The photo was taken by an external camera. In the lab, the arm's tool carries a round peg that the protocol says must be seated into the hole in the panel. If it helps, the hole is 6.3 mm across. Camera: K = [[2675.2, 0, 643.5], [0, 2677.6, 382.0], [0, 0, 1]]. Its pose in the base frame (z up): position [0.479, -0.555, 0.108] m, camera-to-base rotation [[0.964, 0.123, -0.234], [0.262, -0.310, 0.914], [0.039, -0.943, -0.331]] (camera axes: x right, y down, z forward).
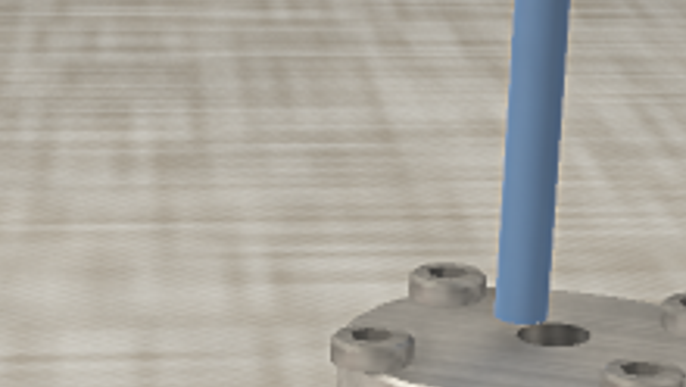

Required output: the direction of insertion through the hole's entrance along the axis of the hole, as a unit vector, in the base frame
[0.00, 0.00, -1.00]

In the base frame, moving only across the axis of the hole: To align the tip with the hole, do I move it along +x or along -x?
+x

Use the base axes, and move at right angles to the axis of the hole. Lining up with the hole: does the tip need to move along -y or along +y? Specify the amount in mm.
+y, 0.7 mm

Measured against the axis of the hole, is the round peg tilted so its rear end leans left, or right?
Right

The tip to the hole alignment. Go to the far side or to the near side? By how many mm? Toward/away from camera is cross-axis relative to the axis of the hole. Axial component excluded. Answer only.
Near side, 0.1 mm

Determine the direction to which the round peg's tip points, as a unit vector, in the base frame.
[-0.04, 0.01, -1.00]

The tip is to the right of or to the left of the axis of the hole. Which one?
Left

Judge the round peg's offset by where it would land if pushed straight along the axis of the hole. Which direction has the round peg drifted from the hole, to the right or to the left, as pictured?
It has drifted to the left.
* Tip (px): [521, 315]
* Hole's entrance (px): [554, 334]
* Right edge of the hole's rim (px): [591, 335]
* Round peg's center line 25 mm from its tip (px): [540, 22]
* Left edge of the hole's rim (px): [516, 333]
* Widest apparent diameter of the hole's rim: 74 px
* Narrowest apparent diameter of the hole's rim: 23 px
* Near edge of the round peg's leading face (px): [520, 324]
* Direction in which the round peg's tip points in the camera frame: [-0.08, 0.93, 0.35]
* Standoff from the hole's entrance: 1.6 mm
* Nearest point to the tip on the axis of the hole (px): [554, 317]
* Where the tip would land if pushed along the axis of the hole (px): [520, 333]
